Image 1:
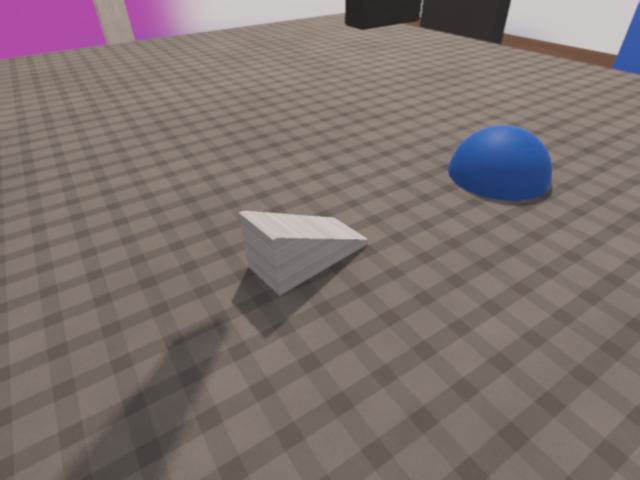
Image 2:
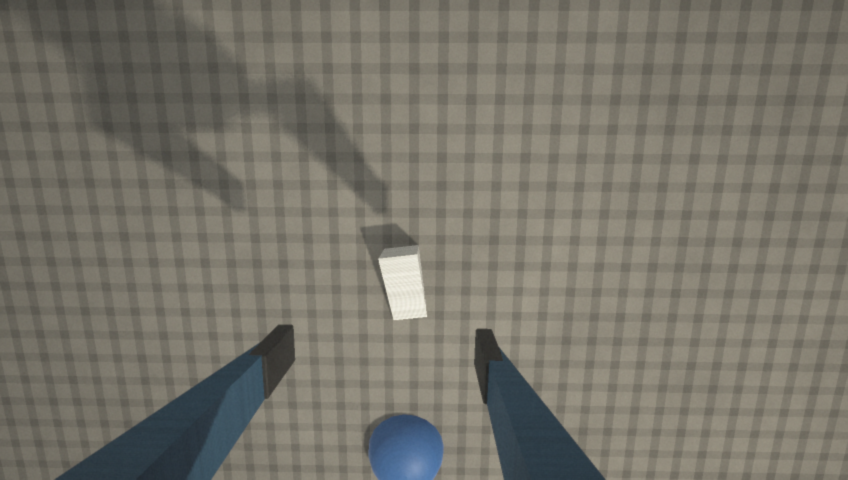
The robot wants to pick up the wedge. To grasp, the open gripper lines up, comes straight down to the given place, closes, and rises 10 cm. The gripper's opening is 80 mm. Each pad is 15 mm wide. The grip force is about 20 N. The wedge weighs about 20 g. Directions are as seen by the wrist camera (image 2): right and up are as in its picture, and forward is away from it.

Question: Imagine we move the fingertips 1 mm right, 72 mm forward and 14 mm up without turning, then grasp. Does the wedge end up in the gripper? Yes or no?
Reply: No

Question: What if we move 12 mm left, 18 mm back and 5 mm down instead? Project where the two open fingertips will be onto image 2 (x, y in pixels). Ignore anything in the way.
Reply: (250, 366) and (451, 371)

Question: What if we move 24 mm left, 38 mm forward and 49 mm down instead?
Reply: (275, 411) and (420, 415)

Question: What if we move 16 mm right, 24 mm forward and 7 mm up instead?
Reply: (343, 316) and (499, 319)

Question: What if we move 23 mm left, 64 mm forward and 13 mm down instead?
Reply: (293, 335) and (422, 338)

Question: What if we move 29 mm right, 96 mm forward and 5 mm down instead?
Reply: (384, 311) and (497, 313)

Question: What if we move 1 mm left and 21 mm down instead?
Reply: (291, 390) and (471, 394)

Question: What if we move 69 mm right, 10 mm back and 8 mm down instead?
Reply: (450, 369) and (643, 373)

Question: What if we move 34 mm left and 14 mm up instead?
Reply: (219, 312) and (398, 316)
